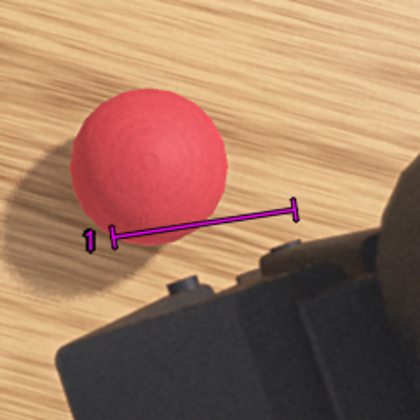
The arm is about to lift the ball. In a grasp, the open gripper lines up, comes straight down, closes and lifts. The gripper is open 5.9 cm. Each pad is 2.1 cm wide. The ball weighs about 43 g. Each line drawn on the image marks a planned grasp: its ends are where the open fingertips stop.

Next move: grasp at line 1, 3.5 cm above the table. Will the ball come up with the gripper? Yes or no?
No
